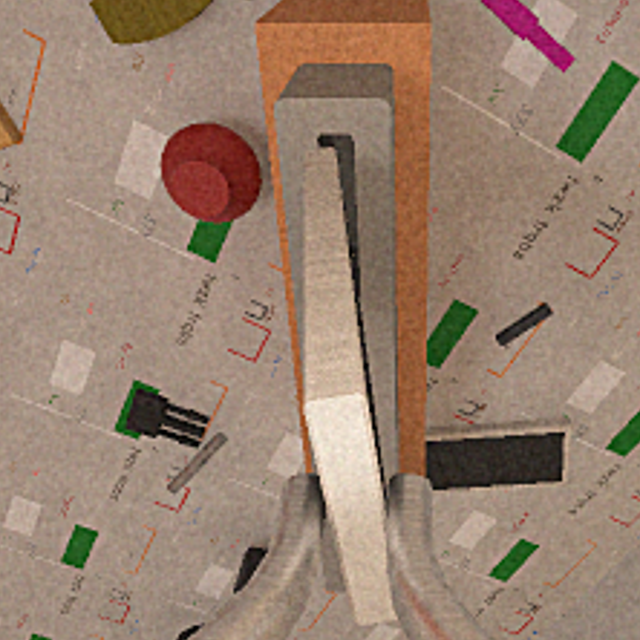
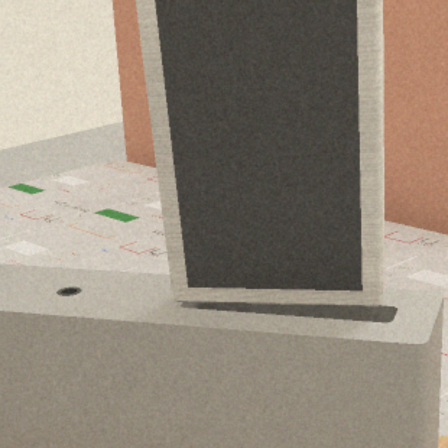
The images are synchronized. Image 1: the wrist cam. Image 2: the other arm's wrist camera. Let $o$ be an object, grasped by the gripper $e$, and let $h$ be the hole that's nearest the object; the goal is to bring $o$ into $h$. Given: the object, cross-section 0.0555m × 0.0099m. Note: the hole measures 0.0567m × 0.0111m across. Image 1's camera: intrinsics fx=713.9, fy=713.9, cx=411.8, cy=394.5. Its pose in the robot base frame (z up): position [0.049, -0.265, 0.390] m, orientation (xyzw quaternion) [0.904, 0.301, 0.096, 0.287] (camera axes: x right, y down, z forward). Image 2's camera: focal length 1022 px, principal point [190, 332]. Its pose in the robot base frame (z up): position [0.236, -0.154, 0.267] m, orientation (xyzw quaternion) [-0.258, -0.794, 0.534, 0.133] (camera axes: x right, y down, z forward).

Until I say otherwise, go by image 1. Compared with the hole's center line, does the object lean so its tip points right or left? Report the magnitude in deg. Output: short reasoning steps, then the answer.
Tip at [333, 233]
50 mm back along its center line: [339, 303]
If it were straight, that would be at [317, 305]
The difference has a component of 22.0 px right
At about 3.71 px/mm, that's 22.0 / 3.71 = 5.9 mm
Its tail end leans asin(5.9 / 50) = 7° that way, so its tip points left
Final answer: Left, 7°
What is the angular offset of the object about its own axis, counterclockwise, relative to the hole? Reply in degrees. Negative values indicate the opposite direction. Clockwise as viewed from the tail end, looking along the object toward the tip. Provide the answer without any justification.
6
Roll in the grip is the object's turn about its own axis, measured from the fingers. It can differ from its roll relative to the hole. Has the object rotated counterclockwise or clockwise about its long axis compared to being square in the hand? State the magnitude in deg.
Counterclockwise, 6°
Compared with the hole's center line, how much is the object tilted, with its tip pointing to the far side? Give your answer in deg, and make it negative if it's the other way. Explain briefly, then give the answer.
Tip at [333, 233]
50 mm back along its center line: [339, 303]
If it were straight, that would be at [317, 305]
The difference has a component of 6.0 px to the near side
At about 3.24 px/mm, that's 6.0 / 3.24 = 1.9 mm
Its tail end leans asin(1.9 / 50) = 2° that way, so its tip points to the far side
Final answer: 2
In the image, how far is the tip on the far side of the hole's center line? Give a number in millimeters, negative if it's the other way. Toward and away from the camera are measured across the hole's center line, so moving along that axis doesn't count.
3.6
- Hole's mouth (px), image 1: [340, 222]
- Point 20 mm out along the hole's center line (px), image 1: [335, 246]
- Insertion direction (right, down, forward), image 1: [0.00, -0.58, 0.82]
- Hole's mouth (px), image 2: [286, 307]
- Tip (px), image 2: [277, 296]
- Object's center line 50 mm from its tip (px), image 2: [265, 114]
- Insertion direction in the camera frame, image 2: [0.06, 0.92, 0.39]
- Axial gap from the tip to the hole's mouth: 1.7 mm
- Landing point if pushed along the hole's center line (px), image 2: [277, 302]
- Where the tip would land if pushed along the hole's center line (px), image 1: [334, 231]
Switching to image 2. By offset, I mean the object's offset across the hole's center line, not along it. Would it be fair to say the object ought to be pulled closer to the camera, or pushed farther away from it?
pulled
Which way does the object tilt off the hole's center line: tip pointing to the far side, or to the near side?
Far side
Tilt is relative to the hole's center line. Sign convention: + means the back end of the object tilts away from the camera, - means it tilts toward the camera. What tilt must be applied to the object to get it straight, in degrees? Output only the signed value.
+7
